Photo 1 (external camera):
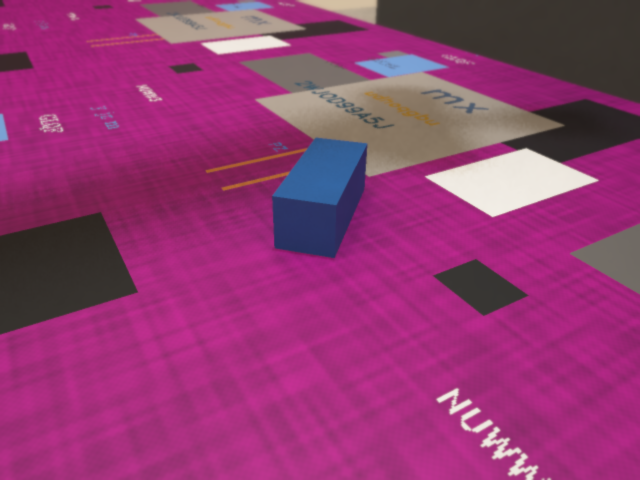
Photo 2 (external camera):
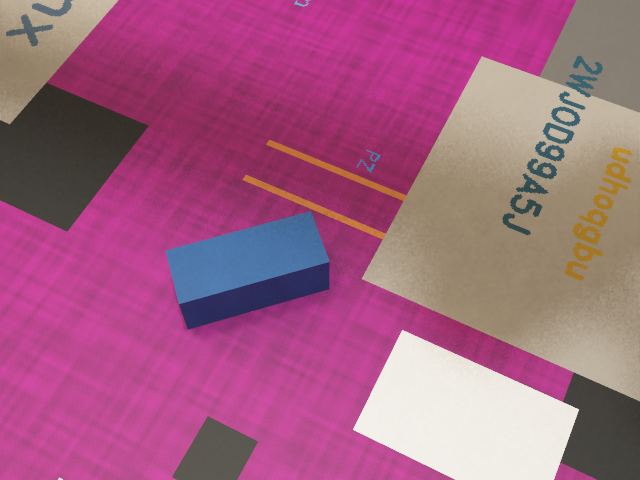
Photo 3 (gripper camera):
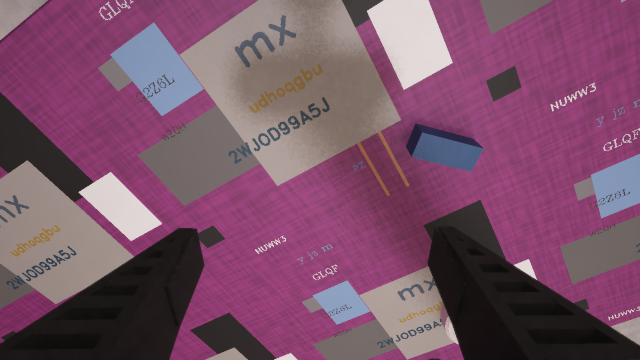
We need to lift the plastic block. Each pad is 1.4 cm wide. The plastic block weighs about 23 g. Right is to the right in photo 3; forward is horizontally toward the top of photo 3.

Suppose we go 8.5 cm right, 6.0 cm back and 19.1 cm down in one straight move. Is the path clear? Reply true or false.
false
